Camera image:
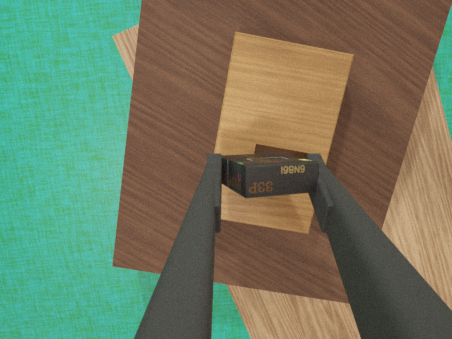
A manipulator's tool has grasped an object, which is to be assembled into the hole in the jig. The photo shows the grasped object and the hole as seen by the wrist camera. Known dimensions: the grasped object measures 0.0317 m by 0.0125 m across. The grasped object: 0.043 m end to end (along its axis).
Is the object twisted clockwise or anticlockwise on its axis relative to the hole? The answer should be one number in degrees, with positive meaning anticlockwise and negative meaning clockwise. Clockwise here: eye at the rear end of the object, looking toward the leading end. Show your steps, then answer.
Across its leading end, its midline runs from (245, 155) to (245, 177)
Matched to the hole, that would run from (247, 155) to (243, 176)
So it's rolled about 10° anticlockwise
Answer: 10
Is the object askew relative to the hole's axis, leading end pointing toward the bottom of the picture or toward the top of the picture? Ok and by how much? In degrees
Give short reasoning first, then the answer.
Leading end at (245, 166)
30 mm back along its center line: (270, 174)
If it were straight, that would be at (249, 181)
The difference has a component of 5.8 px toward the top of the picture
At about 2.26 px/mm, that's 5.8 / 2.26 = 2.6 mm
Its rear end leans asin(2.6 / 30) = 5° that way, so its leading end points toward the bottom of the picture
Answer: Down, 5°
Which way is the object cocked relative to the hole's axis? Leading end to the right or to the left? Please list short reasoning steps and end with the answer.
Leading end at (245, 166)
30 mm back along its center line: (270, 174)
If it were straight, that would be at (249, 181)
The difference has a component of 20.6 px to the right
At about 2.33 px/mm, that's 20.6 / 2.33 = 8.8 mm
Its rear end leans asin(8.8 / 30) = 17° that way, so its leading end points to the left
Answer: Left
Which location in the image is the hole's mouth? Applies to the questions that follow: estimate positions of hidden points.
(283, 161)
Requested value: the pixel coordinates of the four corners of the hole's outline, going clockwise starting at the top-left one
(256, 143), (315, 154), (309, 179), (250, 168)
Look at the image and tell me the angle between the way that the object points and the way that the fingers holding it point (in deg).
31°
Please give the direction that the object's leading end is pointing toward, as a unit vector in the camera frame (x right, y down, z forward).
[-0.30, -0.13, 0.94]
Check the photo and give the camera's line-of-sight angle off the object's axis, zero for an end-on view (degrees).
22°
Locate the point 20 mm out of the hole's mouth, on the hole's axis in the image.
(290, 170)
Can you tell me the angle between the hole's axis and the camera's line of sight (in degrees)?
16°
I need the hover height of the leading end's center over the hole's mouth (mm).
11.2 mm
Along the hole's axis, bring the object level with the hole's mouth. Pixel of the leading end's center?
(244, 161)
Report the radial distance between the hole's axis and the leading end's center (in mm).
21.6 mm
